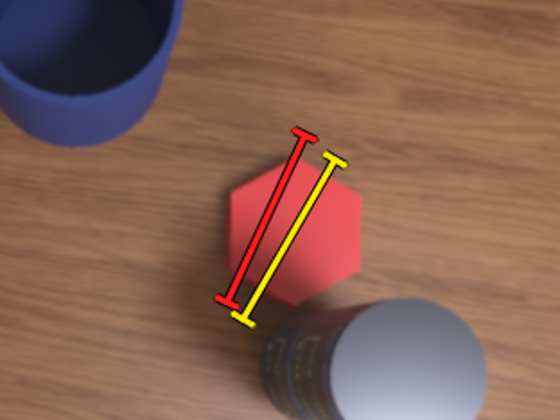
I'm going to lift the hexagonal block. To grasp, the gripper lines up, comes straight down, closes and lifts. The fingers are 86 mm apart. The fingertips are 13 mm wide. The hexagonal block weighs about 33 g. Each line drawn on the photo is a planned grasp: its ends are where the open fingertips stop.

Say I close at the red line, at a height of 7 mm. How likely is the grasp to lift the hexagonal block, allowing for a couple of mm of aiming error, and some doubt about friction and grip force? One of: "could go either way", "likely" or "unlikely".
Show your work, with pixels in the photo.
Open fingertips: (227, 302) and (304, 135)
Way in: clear.
The fingers overlap it by 5 mm from their tips.
Width at the pads: 59 mm
Once gripped, the pads press on it head-on.
Weight: about 33 g
Center of mass: (292, 232), 14 mm horizontally from the middle of where it's gripped
The pads can hold that.
Answer: likely
